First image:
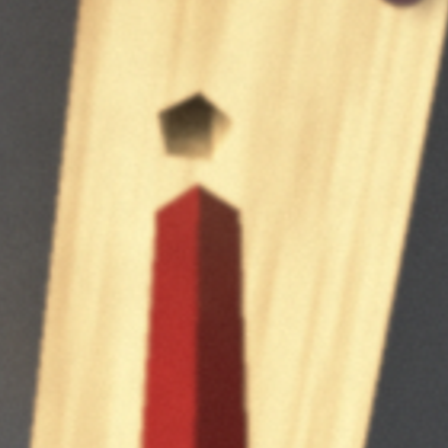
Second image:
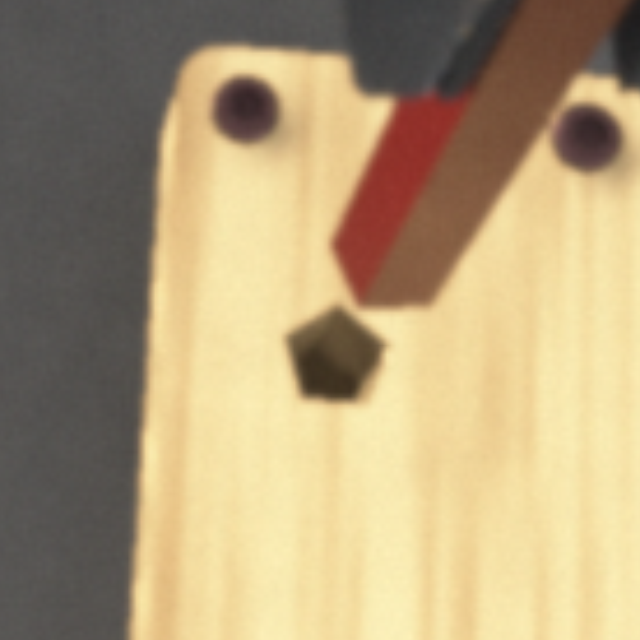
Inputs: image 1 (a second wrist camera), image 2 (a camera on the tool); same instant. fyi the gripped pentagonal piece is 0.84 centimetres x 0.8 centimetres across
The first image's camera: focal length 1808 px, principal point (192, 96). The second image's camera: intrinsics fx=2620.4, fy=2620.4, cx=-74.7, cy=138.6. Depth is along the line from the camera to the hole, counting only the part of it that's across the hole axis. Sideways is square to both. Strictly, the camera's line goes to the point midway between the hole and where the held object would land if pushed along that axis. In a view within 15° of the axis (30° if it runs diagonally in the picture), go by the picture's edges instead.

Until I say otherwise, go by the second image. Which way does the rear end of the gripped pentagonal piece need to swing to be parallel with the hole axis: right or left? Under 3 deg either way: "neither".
neither
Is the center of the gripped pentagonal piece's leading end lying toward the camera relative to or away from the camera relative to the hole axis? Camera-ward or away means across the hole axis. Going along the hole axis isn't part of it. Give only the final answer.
away
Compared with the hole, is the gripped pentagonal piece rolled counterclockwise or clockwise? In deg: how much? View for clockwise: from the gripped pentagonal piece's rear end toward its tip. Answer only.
counterclockwise, 7 deg
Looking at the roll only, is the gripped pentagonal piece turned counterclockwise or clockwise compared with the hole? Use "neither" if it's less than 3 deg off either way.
counterclockwise
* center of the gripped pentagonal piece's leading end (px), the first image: (198, 223)
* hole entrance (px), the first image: (194, 128)
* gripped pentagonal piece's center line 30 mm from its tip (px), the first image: (195, 389)
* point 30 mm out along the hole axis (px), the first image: (196, 259)
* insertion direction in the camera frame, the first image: [-0.01, -0.39, 0.92]
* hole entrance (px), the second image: (336, 357)
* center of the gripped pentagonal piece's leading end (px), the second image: (389, 260)
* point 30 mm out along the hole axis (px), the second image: (400, 253)
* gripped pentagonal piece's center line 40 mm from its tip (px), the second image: (496, 64)
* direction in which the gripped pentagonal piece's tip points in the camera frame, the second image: [0.02, 0.32, 0.95]
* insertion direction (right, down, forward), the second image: [0.00, 0.32, 0.95]
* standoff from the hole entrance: 25 mm
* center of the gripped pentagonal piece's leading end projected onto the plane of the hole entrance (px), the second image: (337, 345)
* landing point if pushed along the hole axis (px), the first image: (196, 120)
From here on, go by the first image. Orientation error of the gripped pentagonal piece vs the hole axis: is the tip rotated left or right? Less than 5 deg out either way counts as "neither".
neither
